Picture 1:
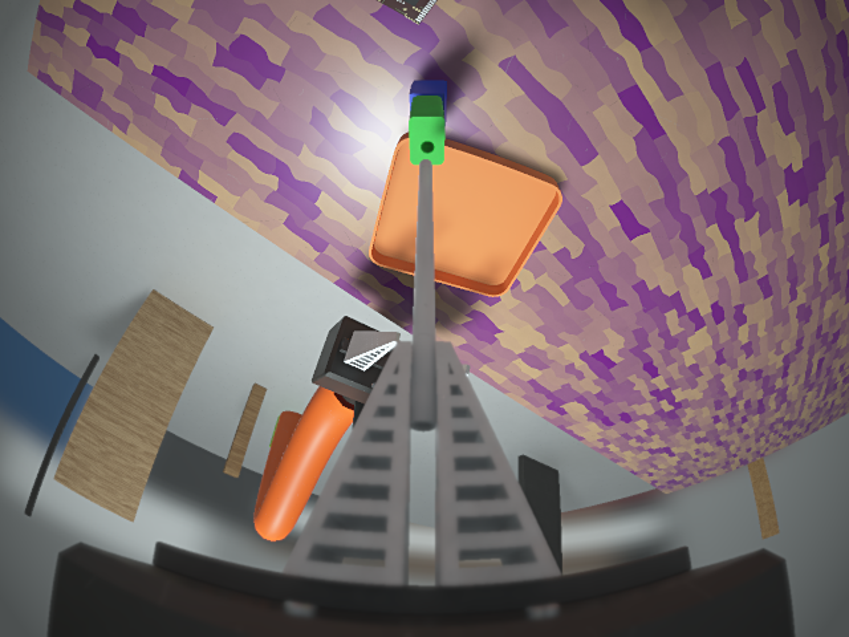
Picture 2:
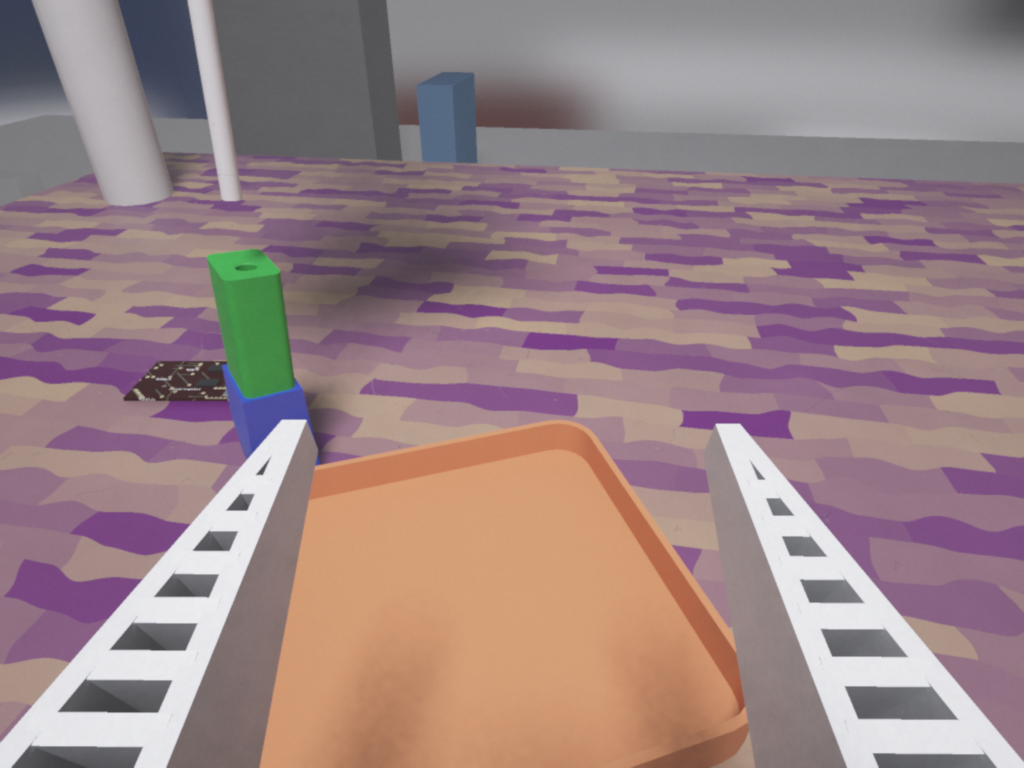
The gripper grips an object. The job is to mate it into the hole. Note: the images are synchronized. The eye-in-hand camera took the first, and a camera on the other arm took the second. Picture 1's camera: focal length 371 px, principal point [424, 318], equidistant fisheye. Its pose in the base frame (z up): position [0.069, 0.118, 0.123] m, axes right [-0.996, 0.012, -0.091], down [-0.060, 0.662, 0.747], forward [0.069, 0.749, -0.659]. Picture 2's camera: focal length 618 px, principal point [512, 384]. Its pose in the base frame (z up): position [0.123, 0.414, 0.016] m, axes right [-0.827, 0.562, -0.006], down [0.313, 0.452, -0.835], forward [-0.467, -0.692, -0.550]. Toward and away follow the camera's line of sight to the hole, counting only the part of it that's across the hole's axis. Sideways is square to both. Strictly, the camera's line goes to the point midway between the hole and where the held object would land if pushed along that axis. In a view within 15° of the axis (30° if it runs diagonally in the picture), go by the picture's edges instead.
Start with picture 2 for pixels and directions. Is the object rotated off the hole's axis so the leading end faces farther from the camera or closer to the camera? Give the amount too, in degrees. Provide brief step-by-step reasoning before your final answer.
If it were straight, the object would be seen about 76° from end-on
It's seen about 75° from end-on
Its tail end leans 76 - 75 = 1° closer to the camera, so its leading end points farther from the camera
=> 1 degree farther
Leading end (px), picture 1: [425, 164]
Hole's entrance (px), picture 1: [427, 147]
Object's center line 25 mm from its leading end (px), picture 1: [425, 188]
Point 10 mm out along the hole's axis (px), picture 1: [427, 154]
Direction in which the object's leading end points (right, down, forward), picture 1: [0.01, -0.75, 0.66]
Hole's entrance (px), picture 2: [246, 266]
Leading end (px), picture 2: [232, 198]
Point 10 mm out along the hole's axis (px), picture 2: [241, 238]
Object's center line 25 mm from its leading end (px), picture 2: [218, 116]
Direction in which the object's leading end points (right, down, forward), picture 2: [-0.07, 0.86, 0.51]
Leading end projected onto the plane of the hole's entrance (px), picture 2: [243, 267]
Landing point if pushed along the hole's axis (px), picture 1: [425, 146]

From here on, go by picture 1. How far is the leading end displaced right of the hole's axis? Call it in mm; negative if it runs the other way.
-1.0

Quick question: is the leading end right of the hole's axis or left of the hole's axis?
Left
